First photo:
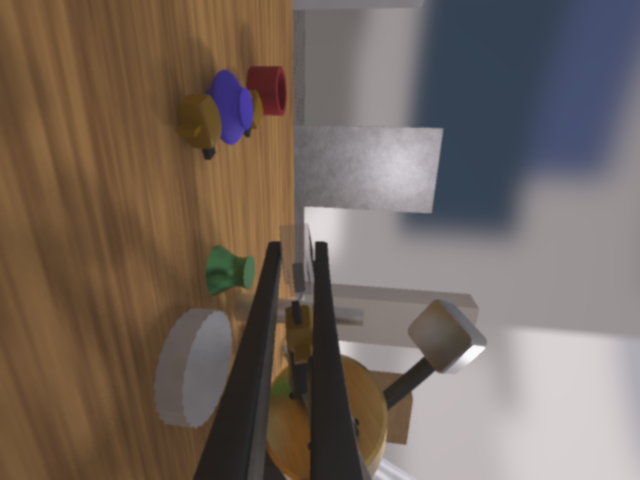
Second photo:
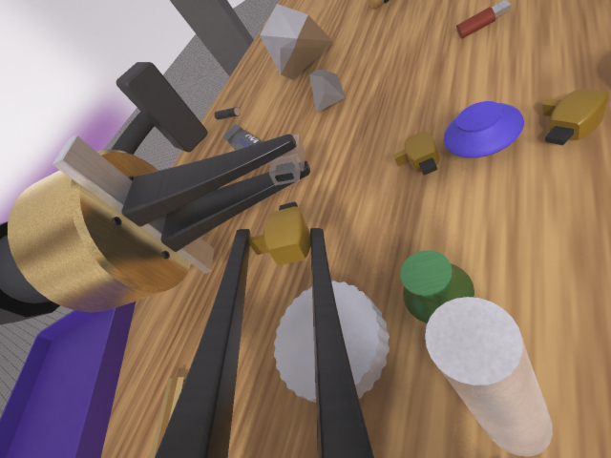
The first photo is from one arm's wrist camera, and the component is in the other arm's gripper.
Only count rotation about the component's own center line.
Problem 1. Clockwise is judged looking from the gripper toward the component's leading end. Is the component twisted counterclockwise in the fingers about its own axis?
Yes
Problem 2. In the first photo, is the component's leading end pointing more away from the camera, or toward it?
Toward
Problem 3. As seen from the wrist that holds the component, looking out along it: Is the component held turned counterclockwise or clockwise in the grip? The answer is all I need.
Counterclockwise
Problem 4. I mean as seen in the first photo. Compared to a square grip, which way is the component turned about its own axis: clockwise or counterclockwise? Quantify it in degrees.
18° clockwise
